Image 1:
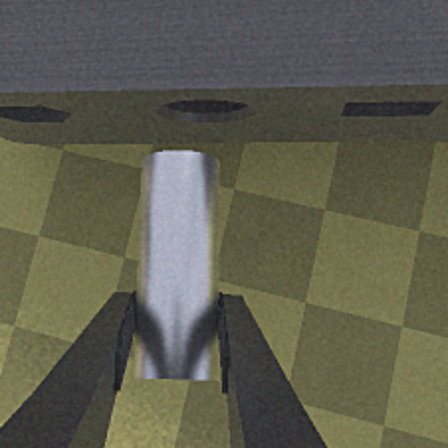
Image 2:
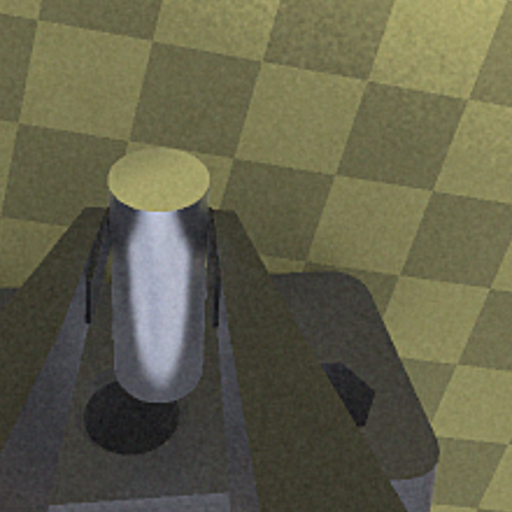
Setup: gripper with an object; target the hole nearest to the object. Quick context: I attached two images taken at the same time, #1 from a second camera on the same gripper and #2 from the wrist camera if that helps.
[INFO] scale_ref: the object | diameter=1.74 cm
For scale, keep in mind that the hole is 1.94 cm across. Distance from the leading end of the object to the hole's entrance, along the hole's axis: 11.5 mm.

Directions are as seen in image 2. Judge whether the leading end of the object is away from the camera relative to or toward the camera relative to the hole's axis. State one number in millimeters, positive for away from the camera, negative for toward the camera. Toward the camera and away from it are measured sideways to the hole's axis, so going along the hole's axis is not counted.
-0.8
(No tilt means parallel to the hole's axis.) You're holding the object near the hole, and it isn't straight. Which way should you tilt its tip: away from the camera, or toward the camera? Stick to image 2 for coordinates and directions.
toward
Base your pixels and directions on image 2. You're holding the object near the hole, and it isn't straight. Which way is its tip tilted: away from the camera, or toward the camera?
away
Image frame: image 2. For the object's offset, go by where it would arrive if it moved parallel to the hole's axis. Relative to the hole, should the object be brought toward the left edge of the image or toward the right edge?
It should be brought toward the left edge.
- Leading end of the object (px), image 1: [180, 161]
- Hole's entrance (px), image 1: [205, 112]
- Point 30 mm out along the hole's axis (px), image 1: [204, 245]
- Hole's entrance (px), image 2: [131, 407]
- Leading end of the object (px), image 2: [158, 364]
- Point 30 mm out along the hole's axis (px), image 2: [129, 285]
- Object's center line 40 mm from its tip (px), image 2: [158, 204]
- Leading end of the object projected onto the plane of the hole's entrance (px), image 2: [158, 409]
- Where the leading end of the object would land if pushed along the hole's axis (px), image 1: [181, 111]
